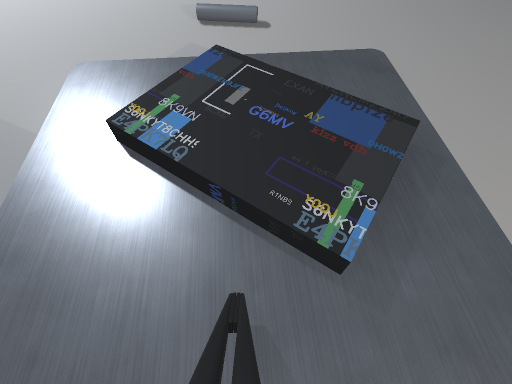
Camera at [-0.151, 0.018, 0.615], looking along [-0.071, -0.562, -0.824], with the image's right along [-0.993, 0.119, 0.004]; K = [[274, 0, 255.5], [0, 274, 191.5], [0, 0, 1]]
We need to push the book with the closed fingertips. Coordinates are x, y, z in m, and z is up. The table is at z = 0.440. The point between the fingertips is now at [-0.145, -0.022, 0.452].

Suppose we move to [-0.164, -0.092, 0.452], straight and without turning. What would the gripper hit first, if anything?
The book

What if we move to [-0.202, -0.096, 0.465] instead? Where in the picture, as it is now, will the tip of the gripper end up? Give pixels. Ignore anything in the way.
[309, 172]
